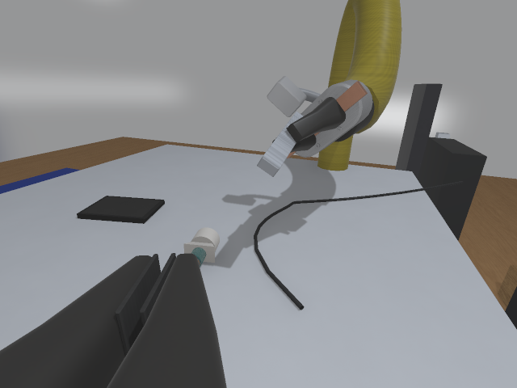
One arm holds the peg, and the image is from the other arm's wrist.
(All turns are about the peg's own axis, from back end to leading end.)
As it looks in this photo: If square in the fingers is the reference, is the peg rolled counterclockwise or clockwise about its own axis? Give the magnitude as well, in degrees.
11° counterclockwise
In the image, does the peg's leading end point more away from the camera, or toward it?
toward
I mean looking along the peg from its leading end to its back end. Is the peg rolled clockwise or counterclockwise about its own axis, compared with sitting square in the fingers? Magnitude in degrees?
11° counterclockwise
